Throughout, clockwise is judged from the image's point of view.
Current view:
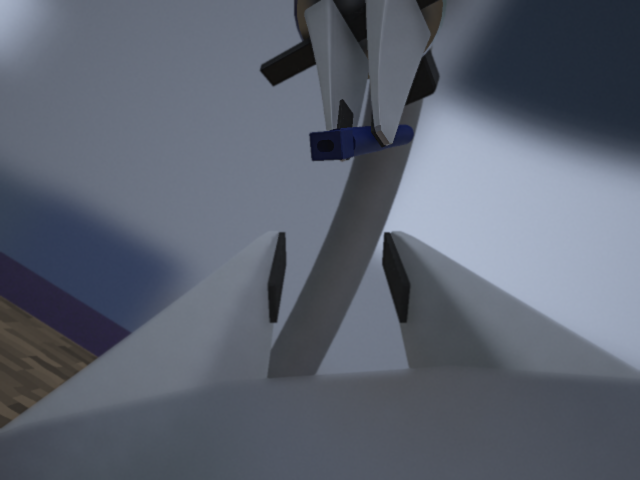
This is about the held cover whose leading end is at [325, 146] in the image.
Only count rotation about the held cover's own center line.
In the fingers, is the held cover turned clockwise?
Yes

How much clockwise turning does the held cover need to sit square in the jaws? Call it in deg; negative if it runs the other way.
-16
